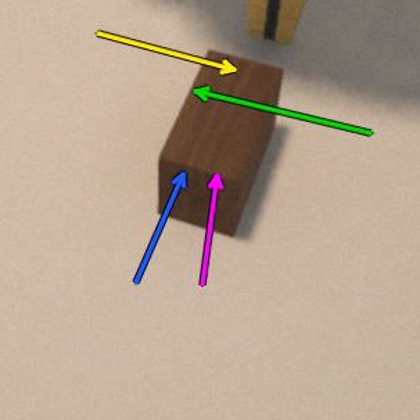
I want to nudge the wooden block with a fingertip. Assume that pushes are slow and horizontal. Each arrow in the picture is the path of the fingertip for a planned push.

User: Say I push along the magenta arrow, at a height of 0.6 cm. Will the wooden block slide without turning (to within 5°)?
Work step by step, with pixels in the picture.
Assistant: The push goes from (202, 284) to (217, 176).
In the picture, it goes mostly up.
The center of mass is at (220, 141). Projected to the push's height, it's at (219, 157).
The push's line passes through the center of mass.
Pushing up, through the center of mass, slides it with almost no turn.
Answer: Yes
